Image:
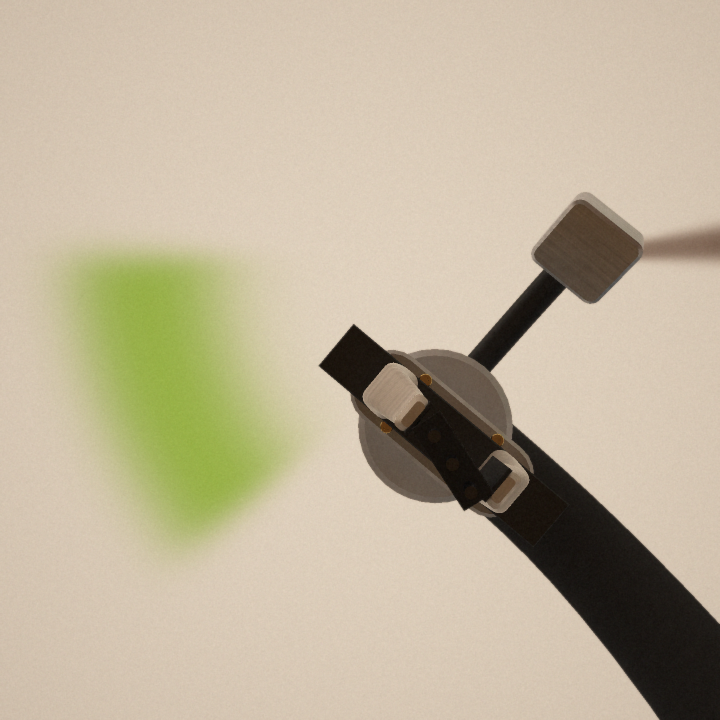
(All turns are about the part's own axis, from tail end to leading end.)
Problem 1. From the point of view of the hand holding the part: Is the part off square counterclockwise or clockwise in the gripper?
counterclockwise

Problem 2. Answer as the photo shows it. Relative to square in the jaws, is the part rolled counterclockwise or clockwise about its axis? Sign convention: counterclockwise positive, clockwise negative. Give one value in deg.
-16.9

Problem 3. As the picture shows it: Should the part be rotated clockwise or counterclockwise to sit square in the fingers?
counterclockwise
